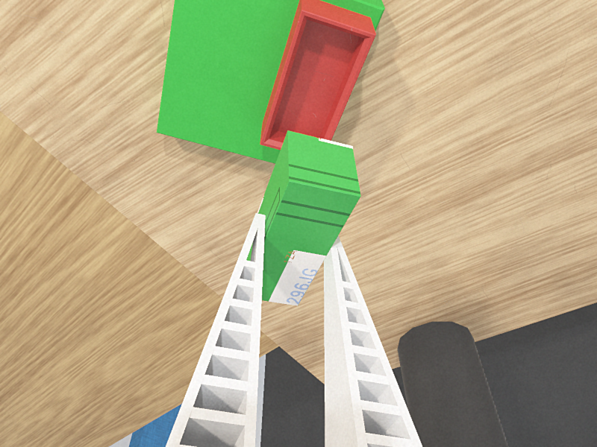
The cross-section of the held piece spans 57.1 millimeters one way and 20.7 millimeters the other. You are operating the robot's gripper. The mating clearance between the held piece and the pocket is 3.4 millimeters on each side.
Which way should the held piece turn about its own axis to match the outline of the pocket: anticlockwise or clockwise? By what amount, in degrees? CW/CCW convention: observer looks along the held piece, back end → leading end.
0.0°
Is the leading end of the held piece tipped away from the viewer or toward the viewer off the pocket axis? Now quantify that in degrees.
Toward, 5.9°
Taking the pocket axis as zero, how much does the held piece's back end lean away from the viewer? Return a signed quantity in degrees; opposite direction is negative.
5.9
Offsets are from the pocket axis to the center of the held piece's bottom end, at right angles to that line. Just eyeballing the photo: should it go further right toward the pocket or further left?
It should go further right.
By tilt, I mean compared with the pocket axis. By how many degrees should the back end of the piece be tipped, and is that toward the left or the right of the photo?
1.6°, toward the left.
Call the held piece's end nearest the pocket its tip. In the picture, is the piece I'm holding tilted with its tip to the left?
Yes
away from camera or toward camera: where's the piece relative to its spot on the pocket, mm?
toward camera, 4 mm
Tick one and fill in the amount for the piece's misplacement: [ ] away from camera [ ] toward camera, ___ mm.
Toward camera, 4 mm
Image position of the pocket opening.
[313, 94]
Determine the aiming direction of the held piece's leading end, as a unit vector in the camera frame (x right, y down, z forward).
[-0.03, -0.74, 0.67]
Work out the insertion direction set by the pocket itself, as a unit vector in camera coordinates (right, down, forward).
[0.00, -0.67, 0.75]
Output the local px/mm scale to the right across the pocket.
2.1
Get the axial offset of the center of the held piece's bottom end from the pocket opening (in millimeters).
88 mm
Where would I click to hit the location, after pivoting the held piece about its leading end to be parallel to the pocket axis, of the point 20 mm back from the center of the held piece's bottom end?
[291, 243]
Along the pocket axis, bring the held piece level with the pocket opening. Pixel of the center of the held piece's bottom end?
[294, 87]
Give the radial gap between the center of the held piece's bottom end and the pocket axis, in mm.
10 mm
